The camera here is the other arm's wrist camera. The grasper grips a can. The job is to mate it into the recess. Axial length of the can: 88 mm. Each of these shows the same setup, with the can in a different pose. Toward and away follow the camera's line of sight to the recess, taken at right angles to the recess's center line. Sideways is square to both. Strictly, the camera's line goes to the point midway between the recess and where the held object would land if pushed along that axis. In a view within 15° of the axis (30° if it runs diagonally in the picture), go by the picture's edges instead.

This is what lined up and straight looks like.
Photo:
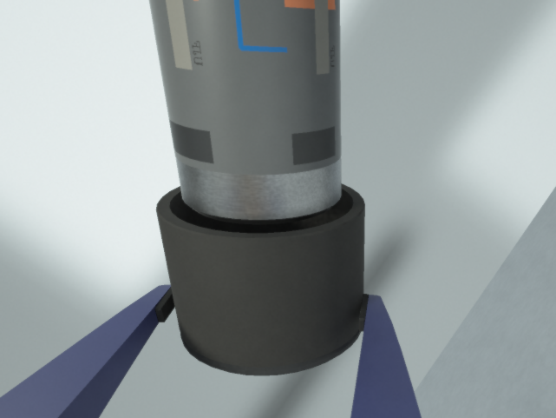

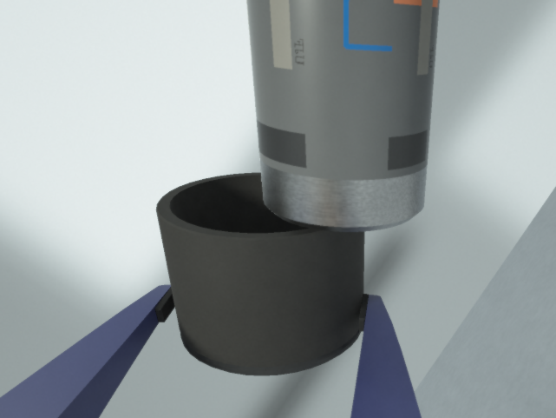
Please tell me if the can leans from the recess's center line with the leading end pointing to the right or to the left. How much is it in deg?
0°
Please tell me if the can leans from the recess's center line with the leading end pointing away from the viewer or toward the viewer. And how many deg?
toward, 1°
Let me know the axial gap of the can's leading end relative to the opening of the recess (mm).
2.1 mm

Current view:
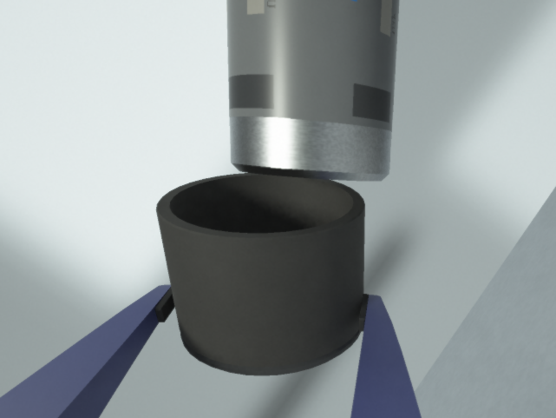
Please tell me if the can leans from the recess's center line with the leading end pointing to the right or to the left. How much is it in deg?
left, 4°
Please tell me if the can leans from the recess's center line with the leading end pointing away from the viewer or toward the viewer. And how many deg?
toward, 14°
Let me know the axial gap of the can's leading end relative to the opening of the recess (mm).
7.7 mm

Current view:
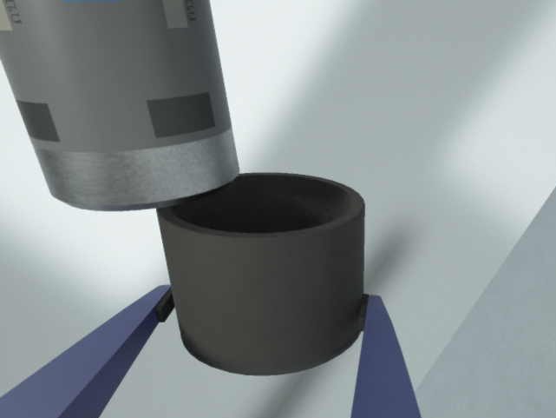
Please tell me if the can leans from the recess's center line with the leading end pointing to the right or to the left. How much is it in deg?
right, 4°
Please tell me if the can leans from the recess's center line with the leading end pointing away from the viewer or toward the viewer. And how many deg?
toward, 2°
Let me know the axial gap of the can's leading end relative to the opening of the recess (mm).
7.0 mm

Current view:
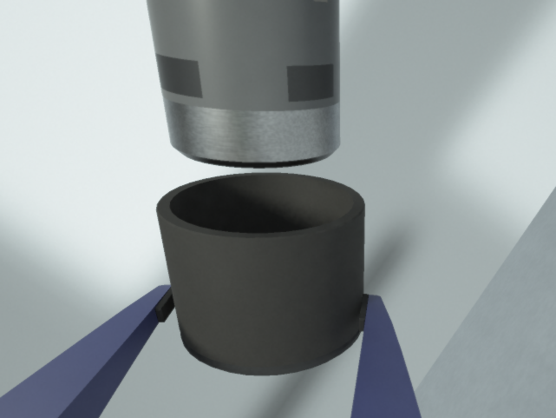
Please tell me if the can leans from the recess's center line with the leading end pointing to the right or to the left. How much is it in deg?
0°
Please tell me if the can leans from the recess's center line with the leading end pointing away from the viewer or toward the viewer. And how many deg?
0°
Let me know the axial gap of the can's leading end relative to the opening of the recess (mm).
14.8 mm

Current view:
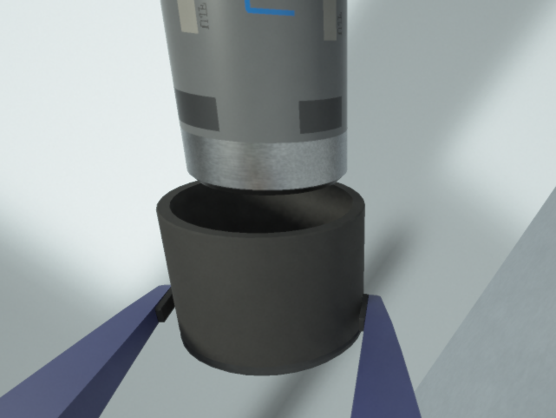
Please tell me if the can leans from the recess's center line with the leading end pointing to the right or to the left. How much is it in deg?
0°
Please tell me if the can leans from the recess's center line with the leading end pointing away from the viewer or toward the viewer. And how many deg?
0°
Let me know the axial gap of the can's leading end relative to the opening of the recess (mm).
7.1 mm

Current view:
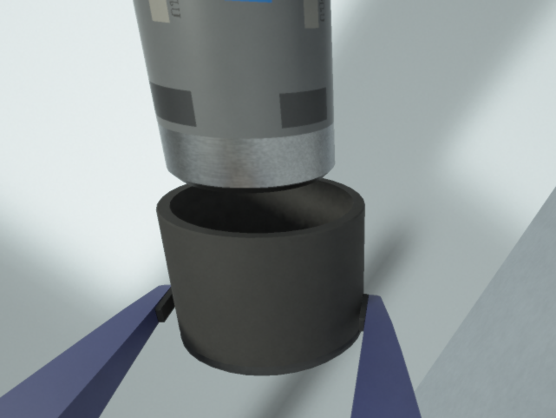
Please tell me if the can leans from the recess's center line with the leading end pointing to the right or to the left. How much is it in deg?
right, 1°
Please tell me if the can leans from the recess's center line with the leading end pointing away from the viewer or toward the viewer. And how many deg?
away, 1°
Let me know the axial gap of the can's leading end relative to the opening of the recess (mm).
9.7 mm

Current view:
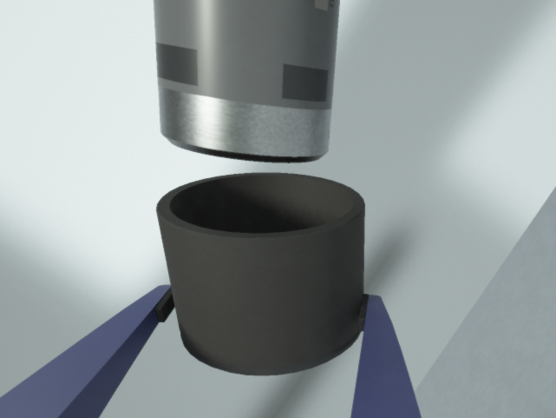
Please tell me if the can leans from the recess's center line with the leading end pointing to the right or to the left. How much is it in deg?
left, 6°
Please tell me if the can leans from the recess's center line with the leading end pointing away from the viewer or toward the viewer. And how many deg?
toward, 4°
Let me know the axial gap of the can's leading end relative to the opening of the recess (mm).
14.0 mm
